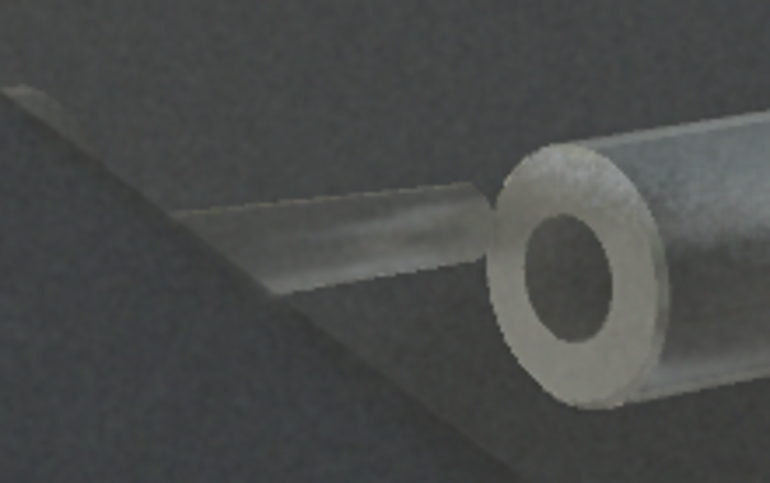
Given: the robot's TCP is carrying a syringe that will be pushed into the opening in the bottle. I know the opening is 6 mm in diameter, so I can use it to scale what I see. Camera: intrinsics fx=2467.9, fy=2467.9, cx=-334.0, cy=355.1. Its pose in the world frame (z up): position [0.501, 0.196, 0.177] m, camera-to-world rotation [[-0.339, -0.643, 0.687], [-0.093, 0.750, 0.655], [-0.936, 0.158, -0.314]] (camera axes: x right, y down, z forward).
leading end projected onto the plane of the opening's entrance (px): [476, 220]
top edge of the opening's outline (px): [555, 214]
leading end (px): [468, 222]
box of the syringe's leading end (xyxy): [442, 183, 494, 260]

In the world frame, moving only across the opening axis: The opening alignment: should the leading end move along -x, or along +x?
-x

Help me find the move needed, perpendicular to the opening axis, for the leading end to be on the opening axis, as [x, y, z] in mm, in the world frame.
[-6.5, -1.6, 0.0]
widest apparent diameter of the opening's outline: 131 px
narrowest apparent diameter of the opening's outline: 86 px

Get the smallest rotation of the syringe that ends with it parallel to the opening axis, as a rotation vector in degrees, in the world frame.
[-2, 0, 0]

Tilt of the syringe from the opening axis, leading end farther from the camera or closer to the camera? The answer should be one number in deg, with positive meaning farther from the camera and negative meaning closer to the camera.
+2.0

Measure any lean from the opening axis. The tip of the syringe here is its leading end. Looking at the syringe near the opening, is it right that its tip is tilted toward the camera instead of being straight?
No
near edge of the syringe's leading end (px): [493, 217]

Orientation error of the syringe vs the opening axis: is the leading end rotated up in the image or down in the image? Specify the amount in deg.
down, 1.5°

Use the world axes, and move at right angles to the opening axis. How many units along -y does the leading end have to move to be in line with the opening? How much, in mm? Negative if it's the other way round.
+1.6
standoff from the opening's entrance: 0.5 mm

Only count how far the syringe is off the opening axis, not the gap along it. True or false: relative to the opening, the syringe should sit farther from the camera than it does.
False

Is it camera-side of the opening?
No.
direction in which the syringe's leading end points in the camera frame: [0.93, -0.13, 0.35]
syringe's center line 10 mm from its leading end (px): [293, 245]

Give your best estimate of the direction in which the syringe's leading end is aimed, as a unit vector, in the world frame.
[0.01, 0.04, -1.00]
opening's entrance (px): [567, 278]
